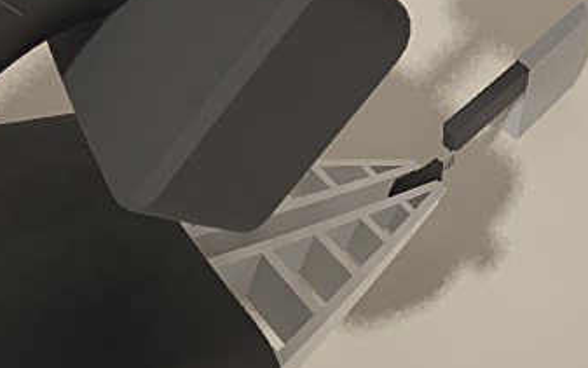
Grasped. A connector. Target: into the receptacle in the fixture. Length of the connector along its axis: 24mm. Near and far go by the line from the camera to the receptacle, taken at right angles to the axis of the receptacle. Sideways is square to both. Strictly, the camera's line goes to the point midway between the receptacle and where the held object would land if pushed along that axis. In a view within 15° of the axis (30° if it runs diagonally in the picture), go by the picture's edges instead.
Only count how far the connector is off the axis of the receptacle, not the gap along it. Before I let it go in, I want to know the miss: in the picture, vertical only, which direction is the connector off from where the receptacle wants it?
Down

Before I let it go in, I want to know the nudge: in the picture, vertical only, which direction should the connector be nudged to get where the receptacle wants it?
Up
